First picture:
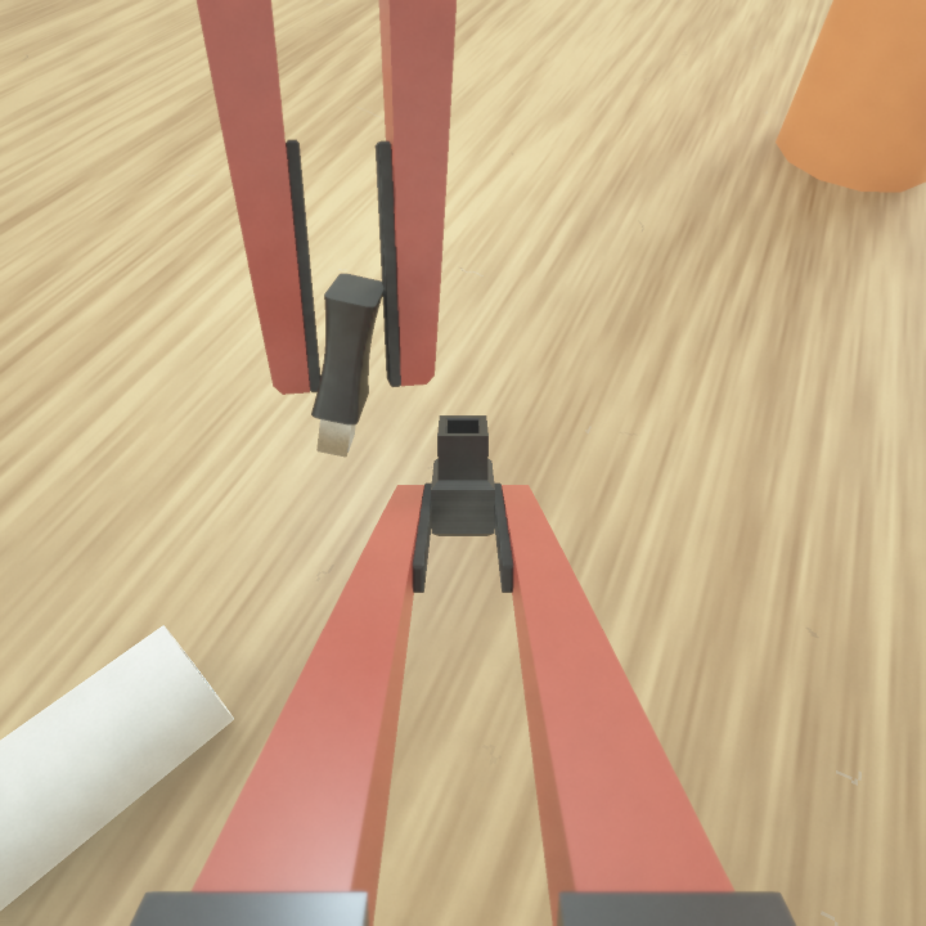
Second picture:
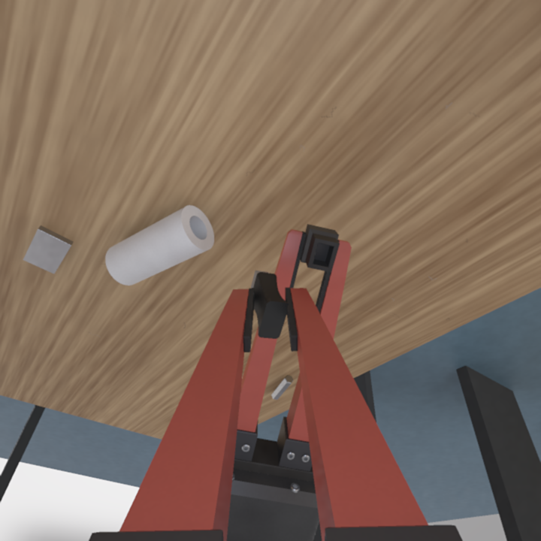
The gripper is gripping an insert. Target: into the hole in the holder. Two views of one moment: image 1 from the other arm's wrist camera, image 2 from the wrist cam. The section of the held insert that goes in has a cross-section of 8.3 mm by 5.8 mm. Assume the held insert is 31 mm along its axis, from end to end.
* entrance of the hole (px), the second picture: x=323, y=255
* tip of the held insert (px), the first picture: x=335, y=444
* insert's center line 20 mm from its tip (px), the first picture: x=348, y=349
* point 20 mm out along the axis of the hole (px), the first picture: x=462, y=334
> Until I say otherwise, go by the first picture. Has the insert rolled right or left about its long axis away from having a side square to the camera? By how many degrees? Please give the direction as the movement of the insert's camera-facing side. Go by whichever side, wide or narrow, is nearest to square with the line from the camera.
7 deg left
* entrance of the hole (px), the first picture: x=462, y=425
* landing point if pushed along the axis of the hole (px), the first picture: x=336, y=452
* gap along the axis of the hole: 1.7 mm
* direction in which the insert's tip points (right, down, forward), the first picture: [-0.21, 0.84, 0.50]
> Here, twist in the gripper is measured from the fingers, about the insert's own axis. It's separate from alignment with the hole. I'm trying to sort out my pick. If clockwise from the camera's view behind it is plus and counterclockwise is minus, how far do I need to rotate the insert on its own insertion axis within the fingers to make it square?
-15°
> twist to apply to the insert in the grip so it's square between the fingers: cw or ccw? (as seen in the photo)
ccw
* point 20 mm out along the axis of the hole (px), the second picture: x=331, y=270
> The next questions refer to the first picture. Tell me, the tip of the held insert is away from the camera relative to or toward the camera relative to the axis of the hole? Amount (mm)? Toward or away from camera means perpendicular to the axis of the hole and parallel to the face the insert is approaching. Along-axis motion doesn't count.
13.2 mm toward
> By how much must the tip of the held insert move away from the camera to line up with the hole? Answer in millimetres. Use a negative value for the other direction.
13.2
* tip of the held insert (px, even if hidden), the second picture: x=259, y=279
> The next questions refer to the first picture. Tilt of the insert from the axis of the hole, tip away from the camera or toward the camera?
away
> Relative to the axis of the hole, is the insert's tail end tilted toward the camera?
yes
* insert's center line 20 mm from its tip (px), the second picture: x=267, y=304
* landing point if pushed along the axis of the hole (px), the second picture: x=259, y=277
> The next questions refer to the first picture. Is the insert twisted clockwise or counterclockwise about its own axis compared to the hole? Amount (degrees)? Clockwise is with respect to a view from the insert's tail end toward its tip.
1 deg clockwise
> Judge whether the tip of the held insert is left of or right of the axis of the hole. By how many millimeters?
26.2 mm left
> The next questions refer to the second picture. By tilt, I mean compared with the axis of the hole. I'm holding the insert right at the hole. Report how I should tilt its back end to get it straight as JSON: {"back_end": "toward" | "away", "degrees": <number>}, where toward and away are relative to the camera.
{"back_end": "toward", "degrees": 12}
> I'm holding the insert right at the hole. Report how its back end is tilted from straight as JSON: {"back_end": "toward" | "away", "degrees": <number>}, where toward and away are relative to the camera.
{"back_end": "away", "degrees": 12}
